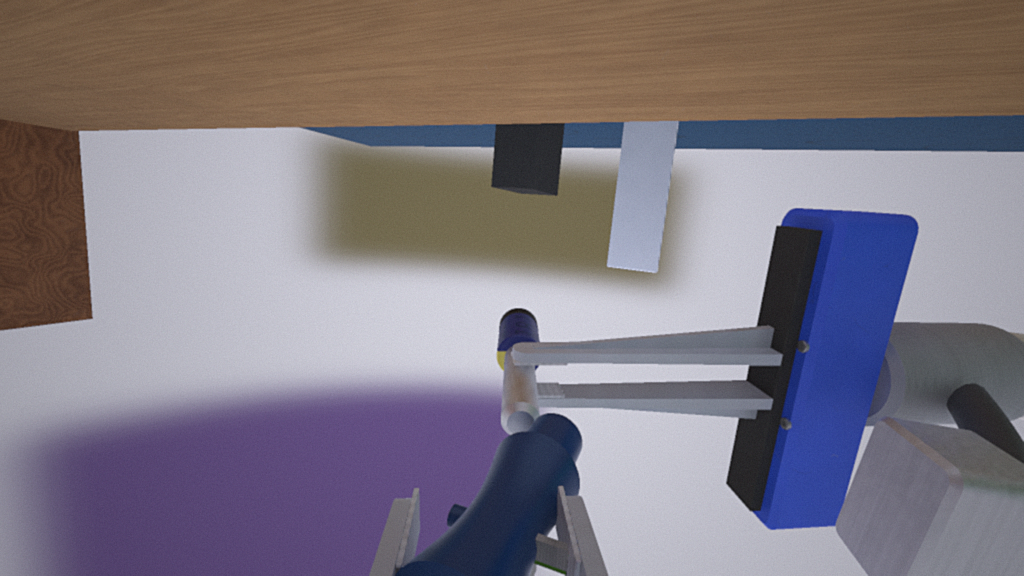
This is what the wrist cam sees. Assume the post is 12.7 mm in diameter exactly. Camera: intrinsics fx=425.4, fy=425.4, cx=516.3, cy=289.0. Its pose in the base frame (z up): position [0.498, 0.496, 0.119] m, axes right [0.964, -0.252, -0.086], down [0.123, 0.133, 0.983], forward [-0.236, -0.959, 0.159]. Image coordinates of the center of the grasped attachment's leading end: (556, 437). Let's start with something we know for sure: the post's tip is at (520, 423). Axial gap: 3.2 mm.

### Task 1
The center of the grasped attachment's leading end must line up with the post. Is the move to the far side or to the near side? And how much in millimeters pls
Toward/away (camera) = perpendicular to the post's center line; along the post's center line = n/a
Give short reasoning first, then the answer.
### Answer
Leading end at (556, 437), post at (520, 423)
Gap along the axis ≈ 3.2 mm
Pushed straight on, it lands at (555, 431)
Its miss has a component of 11.7 px to the far side
Scale that way ≈ 2.82 px/mm
Offset = 11.7 / 2.82 = 4.1 mm
Answer: Near side, 4.1 mm
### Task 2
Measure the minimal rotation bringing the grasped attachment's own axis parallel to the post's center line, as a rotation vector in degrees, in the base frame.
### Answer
[1, 2, -22]
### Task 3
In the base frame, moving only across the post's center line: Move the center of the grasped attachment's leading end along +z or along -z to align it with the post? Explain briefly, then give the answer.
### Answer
Move right ≈ -10.7 mm, along [0.95, -0.24, -0.18]
Move to the far side ≈ -4.1 mm, along [0.15, -0.12, 0.98]
z: -10.7 × -0.18 + -4.1 × 0.98 = -2.1 mm
Answer: -z
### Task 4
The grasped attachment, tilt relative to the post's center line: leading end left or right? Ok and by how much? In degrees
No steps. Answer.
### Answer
Right, 22 degrees
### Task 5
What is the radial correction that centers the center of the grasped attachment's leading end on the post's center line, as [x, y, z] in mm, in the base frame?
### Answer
[-10.8, 3.1, -2.1]
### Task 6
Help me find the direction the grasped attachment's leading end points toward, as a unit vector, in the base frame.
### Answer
[0.13, -0.99, -0.07]
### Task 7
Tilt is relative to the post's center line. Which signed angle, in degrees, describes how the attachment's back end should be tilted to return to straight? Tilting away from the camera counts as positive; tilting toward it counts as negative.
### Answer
+5°
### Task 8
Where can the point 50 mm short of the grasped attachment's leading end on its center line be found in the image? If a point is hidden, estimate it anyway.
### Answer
(484, 560)
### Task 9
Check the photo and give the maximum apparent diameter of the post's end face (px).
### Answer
27 px
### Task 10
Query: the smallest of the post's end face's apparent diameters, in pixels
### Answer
24 px
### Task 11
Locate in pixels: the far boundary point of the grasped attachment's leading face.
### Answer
(557, 462)
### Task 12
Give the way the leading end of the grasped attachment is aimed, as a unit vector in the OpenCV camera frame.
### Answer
[0.38, -0.18, 0.91]
